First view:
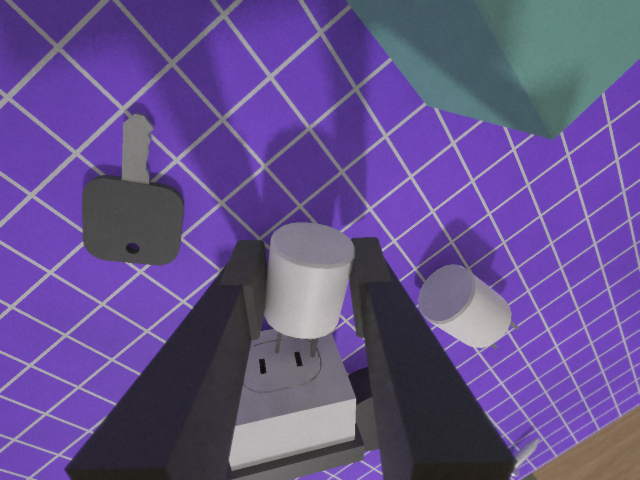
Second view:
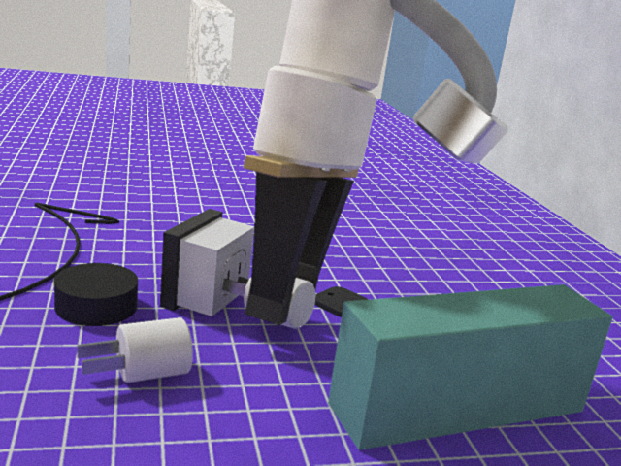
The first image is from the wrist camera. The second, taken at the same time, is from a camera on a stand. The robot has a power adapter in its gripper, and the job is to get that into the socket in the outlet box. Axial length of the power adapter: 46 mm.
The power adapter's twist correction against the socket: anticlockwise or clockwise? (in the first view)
The twist correction is anticlockwise.
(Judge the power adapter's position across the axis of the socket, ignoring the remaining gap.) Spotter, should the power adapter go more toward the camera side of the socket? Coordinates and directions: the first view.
Yes
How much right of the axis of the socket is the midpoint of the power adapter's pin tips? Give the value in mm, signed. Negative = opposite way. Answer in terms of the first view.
6
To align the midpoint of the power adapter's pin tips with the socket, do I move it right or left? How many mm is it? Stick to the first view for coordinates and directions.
Left, 6 mm
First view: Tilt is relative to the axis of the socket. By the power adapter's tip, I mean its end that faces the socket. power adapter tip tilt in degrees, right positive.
-10
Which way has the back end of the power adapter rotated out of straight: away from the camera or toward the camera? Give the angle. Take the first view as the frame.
Toward the camera, 4°
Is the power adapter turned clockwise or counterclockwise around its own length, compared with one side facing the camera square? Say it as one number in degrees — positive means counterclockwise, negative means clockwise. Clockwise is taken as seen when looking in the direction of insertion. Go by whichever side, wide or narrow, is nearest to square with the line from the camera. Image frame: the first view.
4
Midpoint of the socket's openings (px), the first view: (280, 362)
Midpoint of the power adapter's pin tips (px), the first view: (295, 348)
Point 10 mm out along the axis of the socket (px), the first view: (278, 341)
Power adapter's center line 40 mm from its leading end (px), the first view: (311, 259)
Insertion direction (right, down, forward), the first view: [0.03, 0.88, 0.48]
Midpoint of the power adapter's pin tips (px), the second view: (230, 282)
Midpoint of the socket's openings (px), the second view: (234, 272)
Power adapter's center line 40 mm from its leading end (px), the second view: (292, 302)
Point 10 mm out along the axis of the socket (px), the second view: (250, 277)
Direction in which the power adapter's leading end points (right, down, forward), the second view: [-0.85, -0.21, 0.49]
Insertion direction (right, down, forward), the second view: [-0.92, -0.24, 0.32]
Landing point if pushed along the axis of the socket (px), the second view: (228, 281)
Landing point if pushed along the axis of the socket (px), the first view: (295, 351)
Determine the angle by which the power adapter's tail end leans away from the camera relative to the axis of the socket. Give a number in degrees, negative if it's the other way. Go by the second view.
-11
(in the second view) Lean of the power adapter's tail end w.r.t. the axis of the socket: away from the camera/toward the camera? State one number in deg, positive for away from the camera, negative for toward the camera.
-11
